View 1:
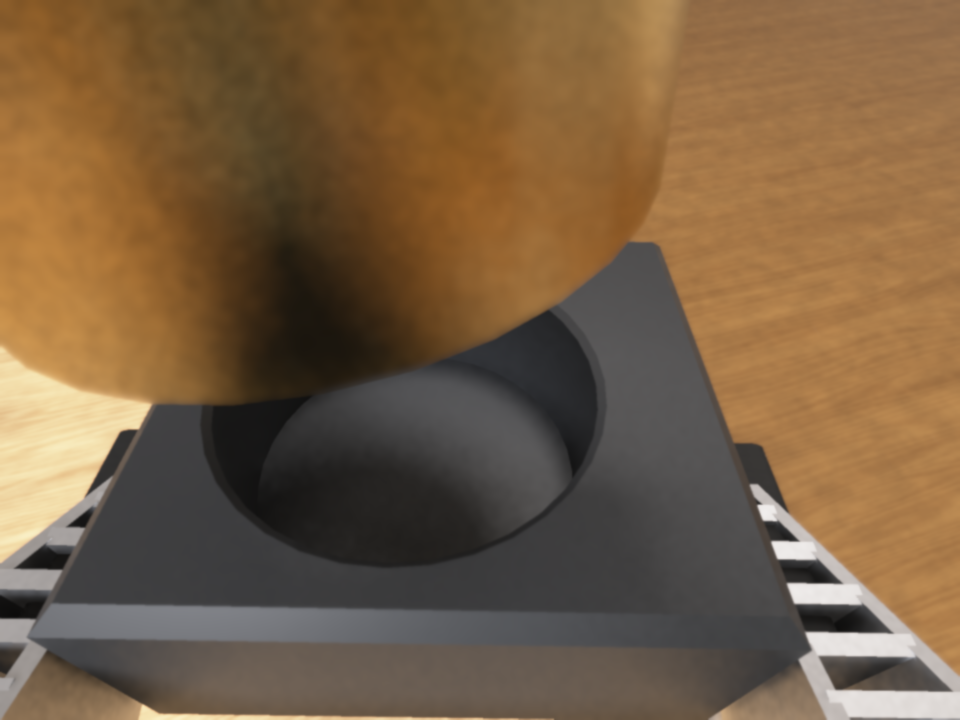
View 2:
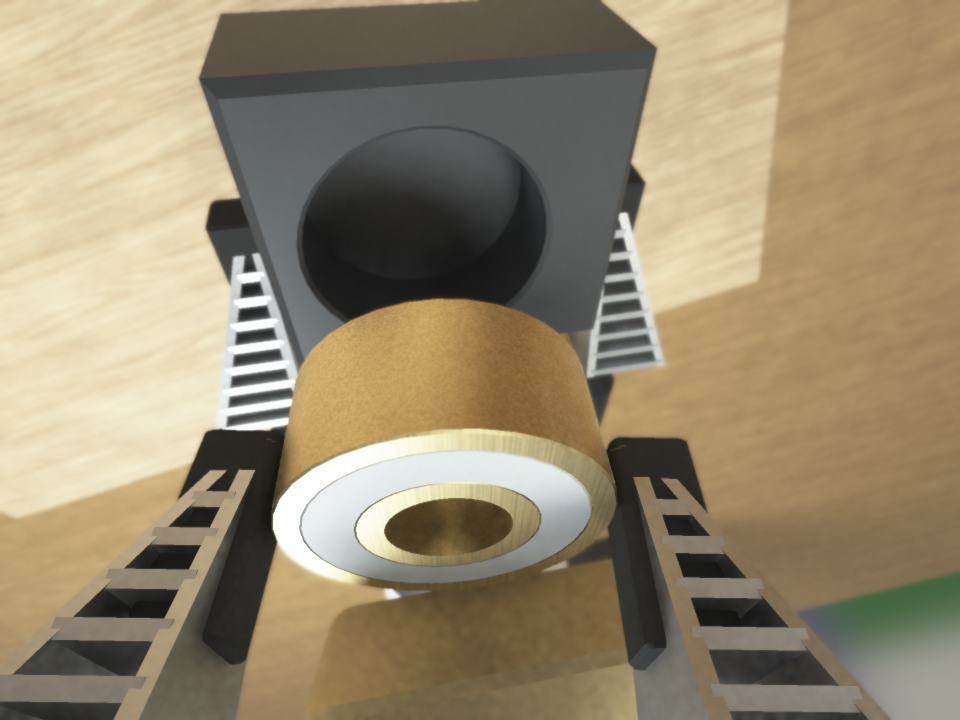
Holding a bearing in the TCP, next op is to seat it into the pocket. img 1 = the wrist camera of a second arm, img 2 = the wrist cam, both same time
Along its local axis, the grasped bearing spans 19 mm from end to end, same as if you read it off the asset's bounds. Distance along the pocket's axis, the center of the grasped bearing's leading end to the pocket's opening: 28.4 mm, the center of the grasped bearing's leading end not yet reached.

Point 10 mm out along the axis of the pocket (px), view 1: (403, 306)
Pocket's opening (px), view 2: (430, 251)
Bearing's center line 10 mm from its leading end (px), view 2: (446, 466)
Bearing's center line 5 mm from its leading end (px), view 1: (308, 75)

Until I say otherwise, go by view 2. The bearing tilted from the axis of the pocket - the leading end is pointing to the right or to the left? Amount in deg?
Right, 7°

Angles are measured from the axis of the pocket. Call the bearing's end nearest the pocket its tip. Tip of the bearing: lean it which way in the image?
Left

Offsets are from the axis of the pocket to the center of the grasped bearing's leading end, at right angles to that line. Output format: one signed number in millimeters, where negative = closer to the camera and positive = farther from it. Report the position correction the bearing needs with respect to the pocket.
-6.1

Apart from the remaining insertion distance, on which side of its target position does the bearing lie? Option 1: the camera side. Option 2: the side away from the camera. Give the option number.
2
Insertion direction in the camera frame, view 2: [-0.21, -0.72, 0.66]
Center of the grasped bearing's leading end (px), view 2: (443, 406)
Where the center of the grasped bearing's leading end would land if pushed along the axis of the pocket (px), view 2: (417, 282)

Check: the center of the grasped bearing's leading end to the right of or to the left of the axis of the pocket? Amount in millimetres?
Left, 3.3 mm

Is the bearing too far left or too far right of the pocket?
left
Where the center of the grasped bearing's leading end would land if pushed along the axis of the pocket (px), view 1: (377, 421)
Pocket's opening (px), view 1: (409, 375)
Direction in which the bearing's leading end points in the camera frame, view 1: [0.09, 0.68, 0.72]
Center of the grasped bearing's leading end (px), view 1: (332, 156)
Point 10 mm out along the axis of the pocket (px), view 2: (439, 288)

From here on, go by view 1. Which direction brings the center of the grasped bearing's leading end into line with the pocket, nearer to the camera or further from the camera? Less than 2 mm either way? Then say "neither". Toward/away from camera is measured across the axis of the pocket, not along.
Further

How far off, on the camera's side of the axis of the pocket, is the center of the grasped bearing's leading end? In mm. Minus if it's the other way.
5.8

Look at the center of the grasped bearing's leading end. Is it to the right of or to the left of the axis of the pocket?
Left

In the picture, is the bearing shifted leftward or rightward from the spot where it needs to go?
It's shifted leftward.
